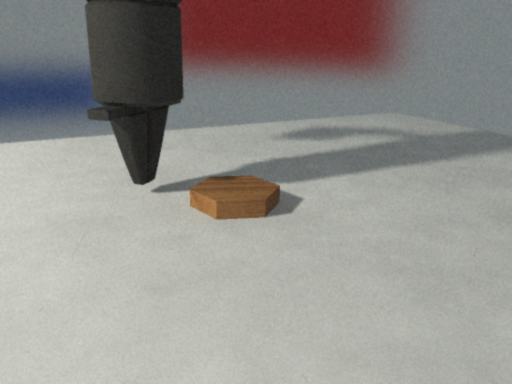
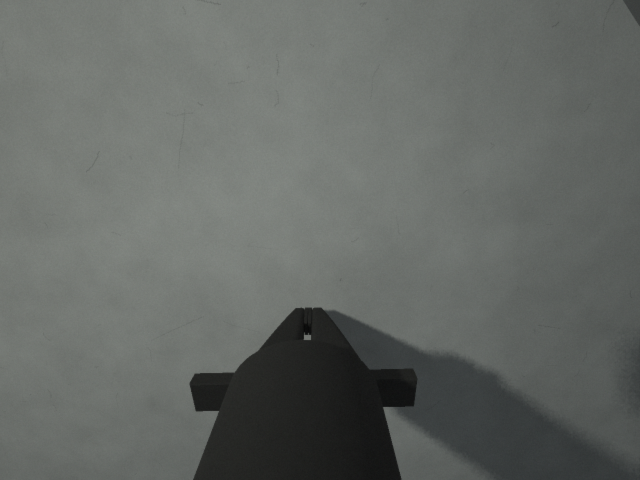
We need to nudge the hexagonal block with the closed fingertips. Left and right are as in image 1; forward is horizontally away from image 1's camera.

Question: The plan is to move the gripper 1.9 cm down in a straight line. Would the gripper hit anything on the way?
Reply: Yes
